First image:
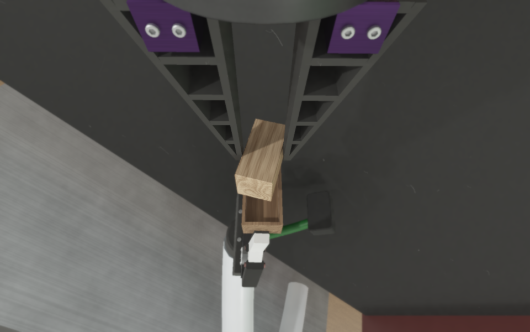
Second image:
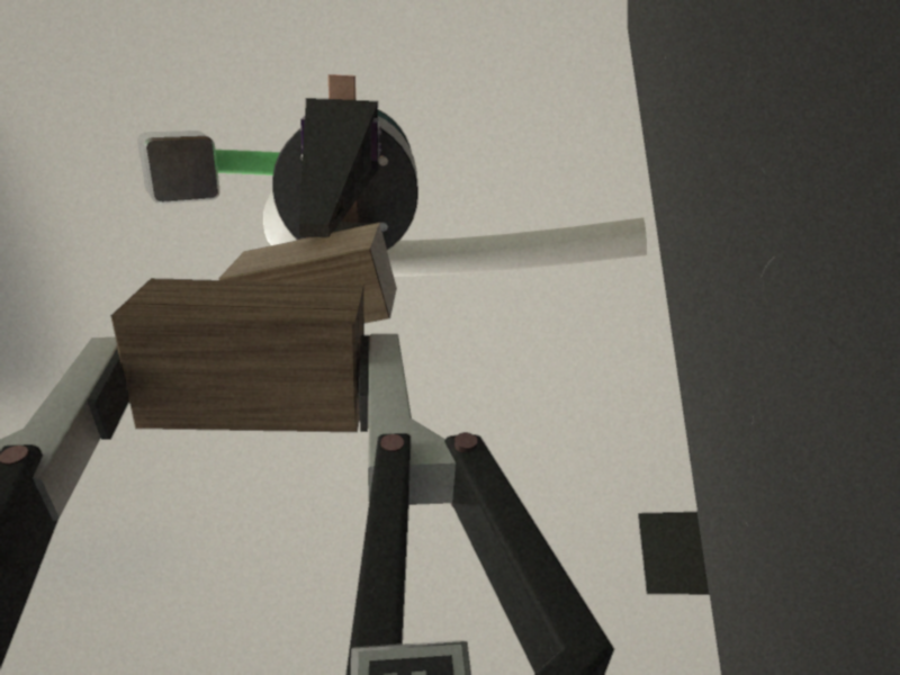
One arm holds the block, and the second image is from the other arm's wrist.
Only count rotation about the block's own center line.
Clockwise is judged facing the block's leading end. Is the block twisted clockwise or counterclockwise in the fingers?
counterclockwise
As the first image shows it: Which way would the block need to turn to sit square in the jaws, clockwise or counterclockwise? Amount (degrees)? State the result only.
counterclockwise, 14.7 deg
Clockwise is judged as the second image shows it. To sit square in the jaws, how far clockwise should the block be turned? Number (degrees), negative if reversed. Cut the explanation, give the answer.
14.7
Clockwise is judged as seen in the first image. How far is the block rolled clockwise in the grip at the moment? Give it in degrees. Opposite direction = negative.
14.7
